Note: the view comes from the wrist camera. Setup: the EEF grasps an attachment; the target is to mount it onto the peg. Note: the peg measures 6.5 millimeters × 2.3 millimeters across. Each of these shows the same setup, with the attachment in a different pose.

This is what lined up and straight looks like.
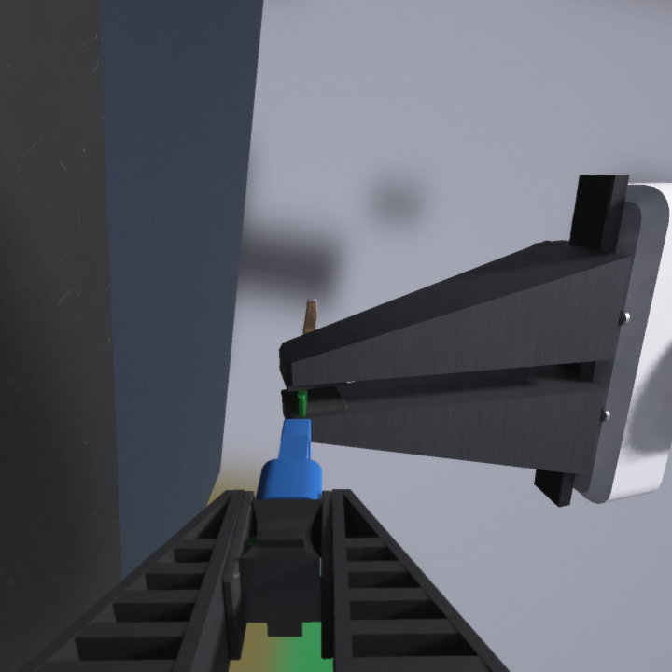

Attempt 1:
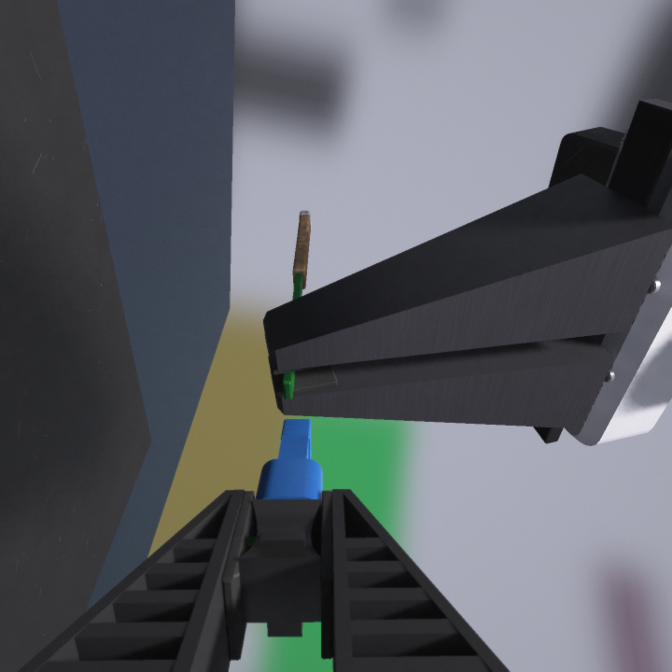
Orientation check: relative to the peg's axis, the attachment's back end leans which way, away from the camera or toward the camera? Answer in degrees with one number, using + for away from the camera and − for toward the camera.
-20
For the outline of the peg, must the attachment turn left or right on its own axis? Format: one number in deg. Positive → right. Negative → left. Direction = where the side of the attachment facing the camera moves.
0
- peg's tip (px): [287, 391]
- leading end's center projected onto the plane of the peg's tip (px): [300, 398]
